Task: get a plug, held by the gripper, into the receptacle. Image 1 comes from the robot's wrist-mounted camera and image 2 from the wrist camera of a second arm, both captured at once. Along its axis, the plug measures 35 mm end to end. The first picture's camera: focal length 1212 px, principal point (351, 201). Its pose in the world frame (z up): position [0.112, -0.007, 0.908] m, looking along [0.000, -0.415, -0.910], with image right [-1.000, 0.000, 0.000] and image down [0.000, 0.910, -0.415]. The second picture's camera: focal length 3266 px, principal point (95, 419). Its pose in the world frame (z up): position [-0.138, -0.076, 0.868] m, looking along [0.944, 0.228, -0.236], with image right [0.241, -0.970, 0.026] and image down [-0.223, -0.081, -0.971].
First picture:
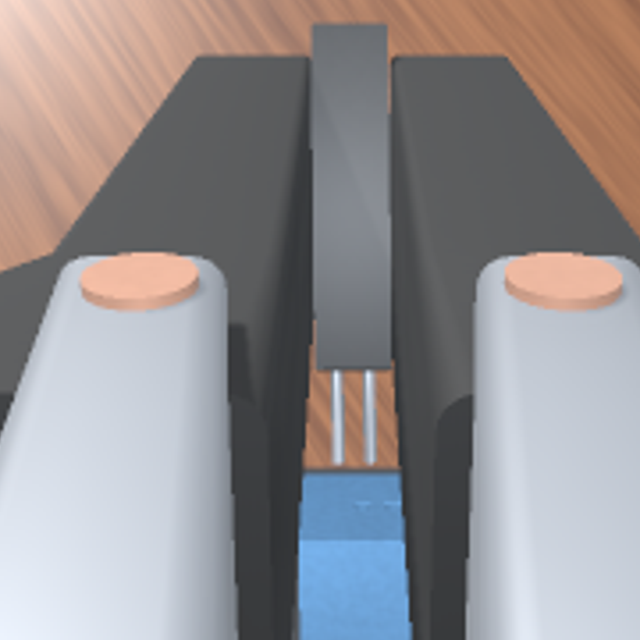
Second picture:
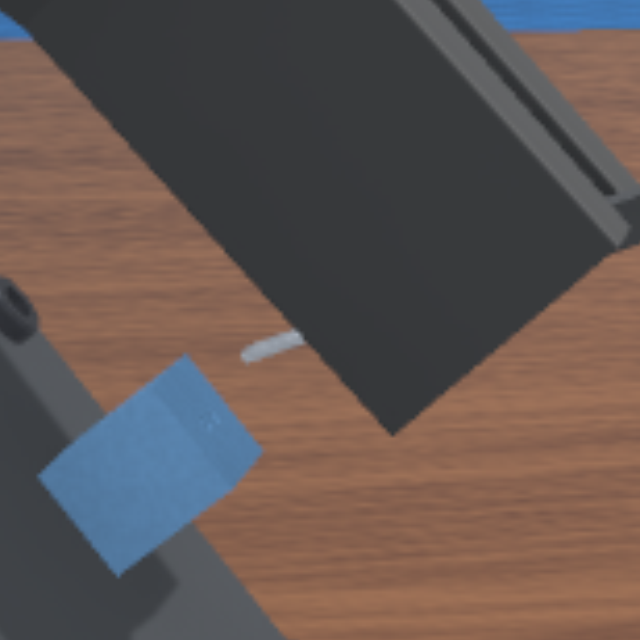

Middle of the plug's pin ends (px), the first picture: (354, 462)
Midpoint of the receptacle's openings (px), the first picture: (378, 505)
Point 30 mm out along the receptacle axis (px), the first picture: (380, 154)
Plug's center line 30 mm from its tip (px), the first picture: (350, 86)
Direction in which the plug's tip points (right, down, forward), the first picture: [0.01, 1.00, -0.01]
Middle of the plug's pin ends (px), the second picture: (246, 354)
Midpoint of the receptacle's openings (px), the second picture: (208, 420)
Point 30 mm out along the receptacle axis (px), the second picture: (504, 192)
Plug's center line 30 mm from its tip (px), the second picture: (603, 227)
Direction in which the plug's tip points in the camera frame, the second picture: [-0.90, 0.32, 0.29]
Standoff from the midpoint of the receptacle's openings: 5 mm
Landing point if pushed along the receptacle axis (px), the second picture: (197, 393)
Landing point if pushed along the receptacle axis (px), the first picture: (354, 520)
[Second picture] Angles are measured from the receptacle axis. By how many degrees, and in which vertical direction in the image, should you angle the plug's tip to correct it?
18° down
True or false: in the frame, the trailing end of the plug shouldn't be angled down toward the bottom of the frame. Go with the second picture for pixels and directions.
True
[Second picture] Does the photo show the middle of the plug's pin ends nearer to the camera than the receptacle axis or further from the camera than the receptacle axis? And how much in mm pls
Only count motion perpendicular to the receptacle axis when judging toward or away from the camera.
Further, 2 mm
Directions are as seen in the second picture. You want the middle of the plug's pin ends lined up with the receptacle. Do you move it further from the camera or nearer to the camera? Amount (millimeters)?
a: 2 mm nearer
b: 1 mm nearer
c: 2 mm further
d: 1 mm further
a
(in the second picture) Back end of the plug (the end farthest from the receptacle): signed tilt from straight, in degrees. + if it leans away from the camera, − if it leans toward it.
2°
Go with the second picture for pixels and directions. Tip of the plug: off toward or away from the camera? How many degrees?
Toward, 2°
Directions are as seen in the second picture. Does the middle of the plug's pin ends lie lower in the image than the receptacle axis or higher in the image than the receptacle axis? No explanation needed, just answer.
Higher
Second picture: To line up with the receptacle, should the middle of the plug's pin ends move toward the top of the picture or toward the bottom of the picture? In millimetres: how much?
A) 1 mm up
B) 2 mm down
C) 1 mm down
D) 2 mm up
B
